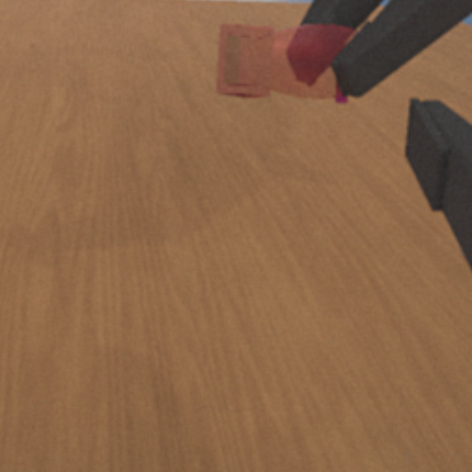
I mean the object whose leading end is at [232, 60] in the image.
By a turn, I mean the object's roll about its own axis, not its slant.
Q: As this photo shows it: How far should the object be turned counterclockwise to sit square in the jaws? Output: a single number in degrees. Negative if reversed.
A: -7
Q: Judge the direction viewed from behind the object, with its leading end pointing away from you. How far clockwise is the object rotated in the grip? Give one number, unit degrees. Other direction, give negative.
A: 7
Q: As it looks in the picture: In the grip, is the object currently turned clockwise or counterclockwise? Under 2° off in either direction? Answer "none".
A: Counterclockwise
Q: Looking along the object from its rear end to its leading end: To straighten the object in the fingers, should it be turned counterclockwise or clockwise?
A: Counterclockwise
